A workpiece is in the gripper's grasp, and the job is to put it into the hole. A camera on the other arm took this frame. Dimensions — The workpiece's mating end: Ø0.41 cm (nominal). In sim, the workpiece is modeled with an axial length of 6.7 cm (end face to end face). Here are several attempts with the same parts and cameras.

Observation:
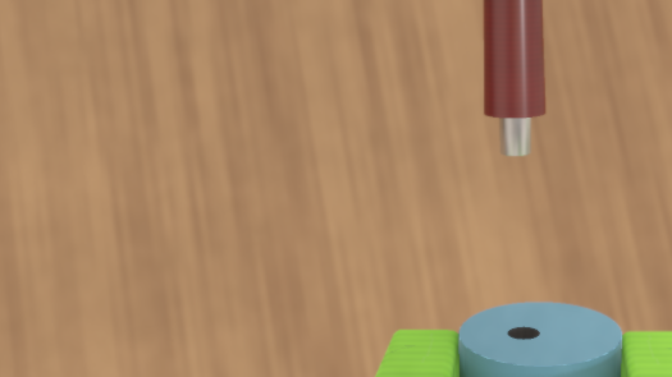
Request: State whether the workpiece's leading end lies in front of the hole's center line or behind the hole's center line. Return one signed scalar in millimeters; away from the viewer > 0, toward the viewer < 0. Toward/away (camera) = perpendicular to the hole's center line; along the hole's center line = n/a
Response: -3.2
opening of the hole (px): [523, 333]
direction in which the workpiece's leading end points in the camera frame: [0.01, 0.93, 0.36]

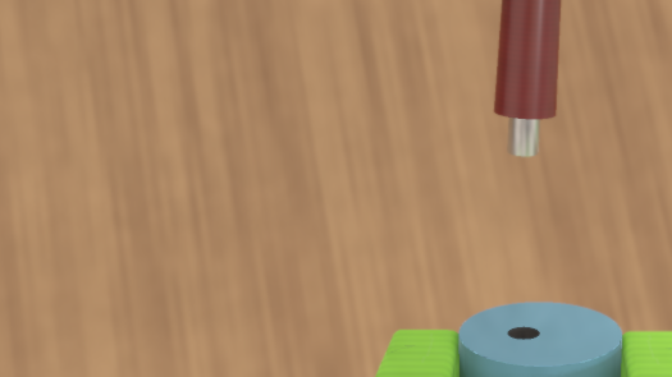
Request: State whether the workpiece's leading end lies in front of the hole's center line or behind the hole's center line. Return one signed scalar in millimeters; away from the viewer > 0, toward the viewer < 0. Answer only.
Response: -3.6
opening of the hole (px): [523, 333]
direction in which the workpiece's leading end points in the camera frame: [-0.06, 0.93, 0.37]

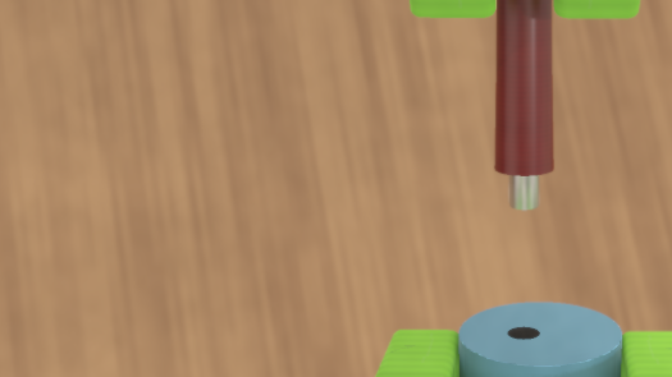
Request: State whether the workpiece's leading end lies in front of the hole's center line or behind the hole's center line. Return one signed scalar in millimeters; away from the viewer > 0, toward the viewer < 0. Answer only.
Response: 0.0
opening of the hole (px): [523, 333]
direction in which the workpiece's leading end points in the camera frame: [0.00, 0.93, 0.38]

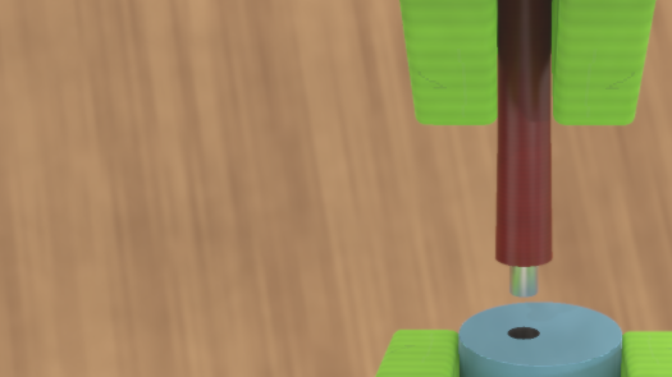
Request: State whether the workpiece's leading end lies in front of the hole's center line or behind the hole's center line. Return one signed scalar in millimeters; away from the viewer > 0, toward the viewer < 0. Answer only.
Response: 0.0
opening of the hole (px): [523, 333]
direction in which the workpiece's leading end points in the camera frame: [-0.01, 0.93, 0.38]

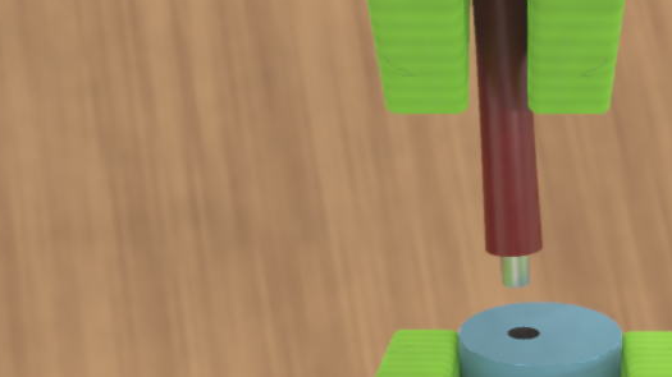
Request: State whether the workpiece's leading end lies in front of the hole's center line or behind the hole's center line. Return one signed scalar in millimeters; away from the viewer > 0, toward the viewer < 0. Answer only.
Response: -0.1
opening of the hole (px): [523, 333]
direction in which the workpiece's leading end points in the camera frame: [0.05, 0.92, 0.38]

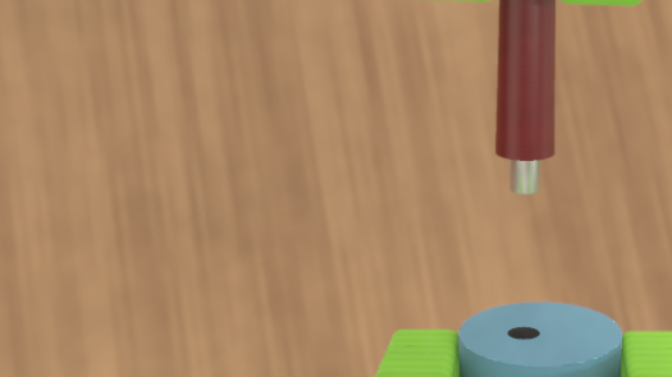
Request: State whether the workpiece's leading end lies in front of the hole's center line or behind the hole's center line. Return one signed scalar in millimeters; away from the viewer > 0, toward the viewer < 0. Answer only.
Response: 0.3
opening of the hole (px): [523, 333]
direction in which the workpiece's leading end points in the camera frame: [-0.02, 0.91, 0.42]

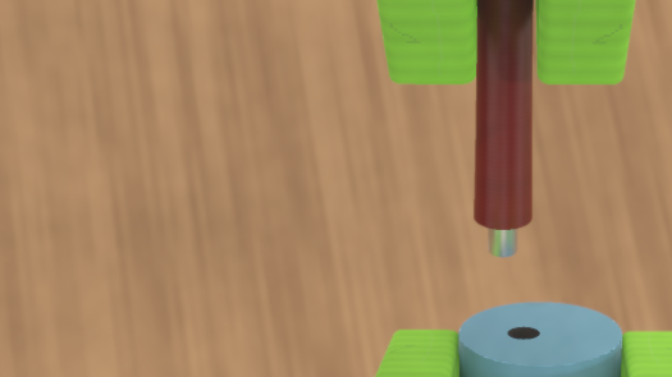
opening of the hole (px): [523, 333]
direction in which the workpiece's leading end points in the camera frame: [-0.03, 0.85, 0.52]

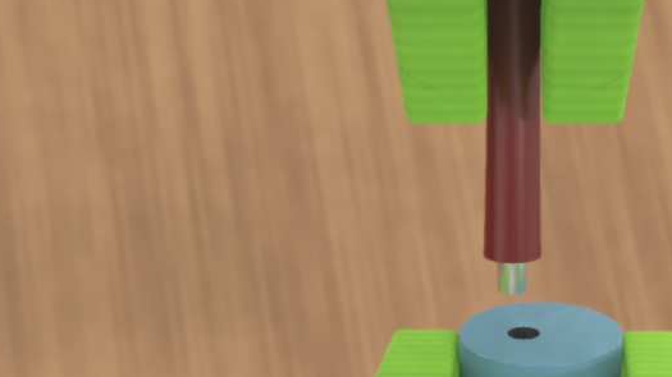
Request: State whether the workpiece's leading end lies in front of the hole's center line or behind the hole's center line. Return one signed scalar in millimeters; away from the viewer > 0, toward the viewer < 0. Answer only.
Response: -0.5
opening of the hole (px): [523, 333]
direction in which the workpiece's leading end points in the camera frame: [-0.01, 0.94, 0.35]
